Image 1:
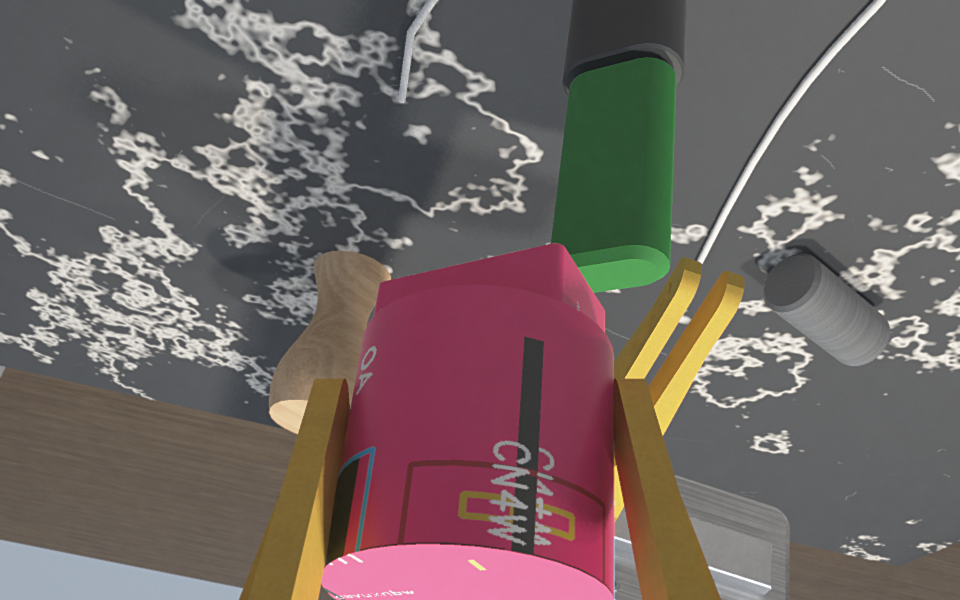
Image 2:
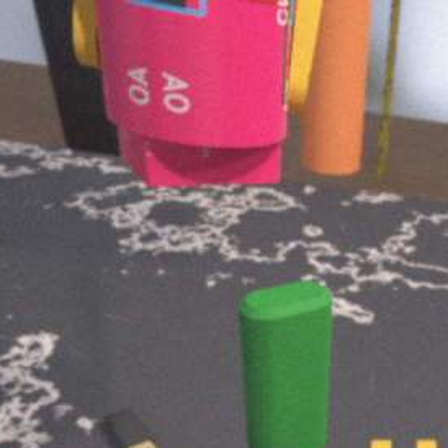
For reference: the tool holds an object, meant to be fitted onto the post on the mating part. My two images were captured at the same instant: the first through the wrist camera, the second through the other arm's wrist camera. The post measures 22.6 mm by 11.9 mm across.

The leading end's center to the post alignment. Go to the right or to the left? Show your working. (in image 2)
Leading end at [202, 171], post at [286, 294]
Gap along the axis ≈ 20.1 mm
Pushed straight on, it lands at [210, 253]
Its miss has a component of 74.3 px to the left
Scale that way ≈ 4.31 px/mm
Offset = 74.3 / 4.31 = 17.2 mm
Final answer: Right
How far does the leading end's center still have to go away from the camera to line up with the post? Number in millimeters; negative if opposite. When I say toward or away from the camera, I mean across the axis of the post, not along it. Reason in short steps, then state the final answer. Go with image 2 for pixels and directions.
Image 2: leading end at [202, 171], post at [286, 294]
Image 1: leading end at [492, 297], post at [606, 277]
Let g be the gap along the axis, d the offset away from image 2's camera, and s the offset to the right in image 2
s ≈ -17.2 mm
In image 2 it looks 27.2 mm out along the axis: 0.87 g + 0.49 d + 0.04 s = 27.2
In image 1 it looks 4.3 mm out along the axis: 0.82 g - 0.57 d + 0.01 s = 4.3
Solving: g = 20.1 mm, d = 21.1 mm
Final answer: -21.1
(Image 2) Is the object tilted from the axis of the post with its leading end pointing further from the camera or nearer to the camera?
Nearer
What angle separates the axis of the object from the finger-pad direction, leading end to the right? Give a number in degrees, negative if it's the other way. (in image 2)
5
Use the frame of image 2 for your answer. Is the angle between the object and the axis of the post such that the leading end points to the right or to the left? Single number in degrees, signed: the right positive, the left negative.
-3
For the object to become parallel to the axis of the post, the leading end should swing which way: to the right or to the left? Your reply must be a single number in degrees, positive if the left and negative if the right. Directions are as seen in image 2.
-3
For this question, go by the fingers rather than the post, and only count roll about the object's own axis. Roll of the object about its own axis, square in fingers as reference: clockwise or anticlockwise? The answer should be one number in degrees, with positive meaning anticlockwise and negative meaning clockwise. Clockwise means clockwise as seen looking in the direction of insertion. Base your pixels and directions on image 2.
26
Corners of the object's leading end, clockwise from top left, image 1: [375, 281], [561, 239], [607, 313], [435, 345]
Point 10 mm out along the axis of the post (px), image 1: [603, 324]
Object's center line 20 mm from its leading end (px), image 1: [482, 415]
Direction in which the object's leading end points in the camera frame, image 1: [0.08, -0.82, 0.56]
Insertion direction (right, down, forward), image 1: [0.14, -0.84, 0.53]
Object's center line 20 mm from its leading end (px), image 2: [198, 73]
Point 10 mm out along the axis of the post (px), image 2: [286, 254]
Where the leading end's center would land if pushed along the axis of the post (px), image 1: [508, 194]
